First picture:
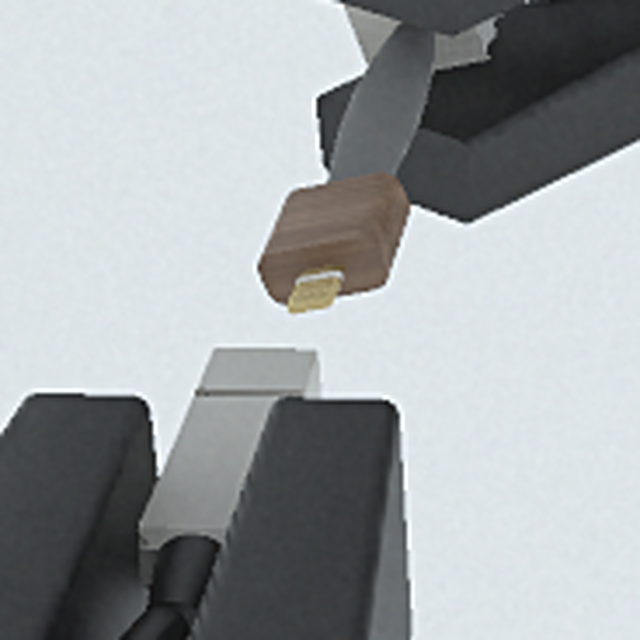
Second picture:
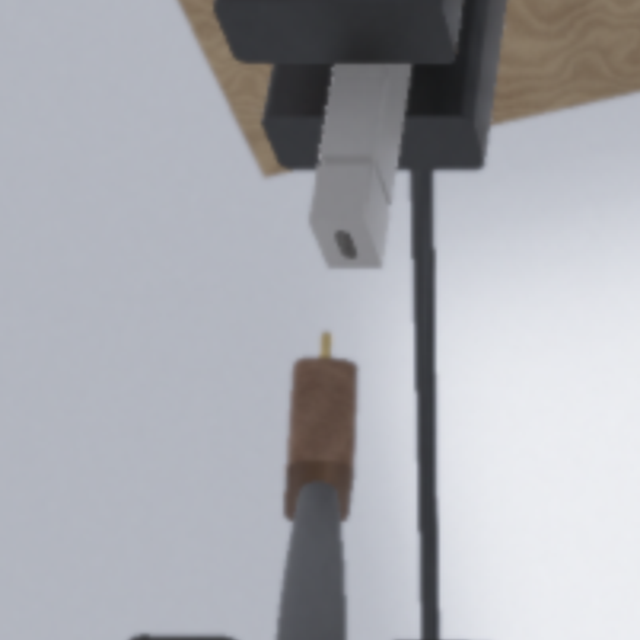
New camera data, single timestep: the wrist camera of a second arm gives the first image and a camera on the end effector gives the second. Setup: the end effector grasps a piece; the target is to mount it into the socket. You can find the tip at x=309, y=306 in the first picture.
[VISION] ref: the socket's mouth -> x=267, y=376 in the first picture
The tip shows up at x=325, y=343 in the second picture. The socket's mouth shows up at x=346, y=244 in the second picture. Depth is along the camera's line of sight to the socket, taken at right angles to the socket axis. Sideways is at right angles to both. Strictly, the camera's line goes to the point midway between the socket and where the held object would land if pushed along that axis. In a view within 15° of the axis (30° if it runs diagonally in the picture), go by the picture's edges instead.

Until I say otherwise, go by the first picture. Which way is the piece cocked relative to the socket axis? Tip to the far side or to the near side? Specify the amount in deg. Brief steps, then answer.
Tip at x=309, y=306
30 mm back along its center line: x=383, y=114
If it were straight, that would be at x=367, y=144
The difference has a component of 34.7 px to the near side
At about 9.6 px/mm, that's 34.7 / 9.6 = 3.6 mm
Its back end leans asin(3.6 / 30) = 7° that way, so its tip points to the far side
=> Far side, 7 degrees
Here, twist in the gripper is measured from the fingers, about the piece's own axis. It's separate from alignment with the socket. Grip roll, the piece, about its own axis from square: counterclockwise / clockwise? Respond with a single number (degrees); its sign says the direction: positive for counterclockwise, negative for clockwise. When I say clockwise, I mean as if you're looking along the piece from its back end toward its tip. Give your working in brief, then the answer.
Across its tip, its midline runs from x=286, y=310 to x=331, y=302
Square in the fingers, that would run from x=285, y=306 to x=333, y=307
So it's rolled about 14° clockwise
=> -14
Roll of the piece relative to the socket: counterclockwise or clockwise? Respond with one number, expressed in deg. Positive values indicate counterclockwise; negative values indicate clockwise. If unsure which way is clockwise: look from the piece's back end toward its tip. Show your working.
Across its tip, its midline runs from x=286, y=310 to x=331, y=302
Matched to the socket, that would run from x=285, y=305 to x=333, y=307
So it's rolled about 15° clockwise
=> -15
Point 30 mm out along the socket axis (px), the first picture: x=334, y=196
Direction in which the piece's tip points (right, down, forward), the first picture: [-0.08, 0.51, -0.86]
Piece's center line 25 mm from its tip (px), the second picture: x=312, y=609
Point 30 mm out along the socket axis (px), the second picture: x=298, y=557
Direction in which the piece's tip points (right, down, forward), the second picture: [-0.07, -0.84, 0.54]
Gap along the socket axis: 10.8 mm
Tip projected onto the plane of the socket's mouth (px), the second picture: x=342, y=237
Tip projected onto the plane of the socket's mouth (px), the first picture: x=283, y=377
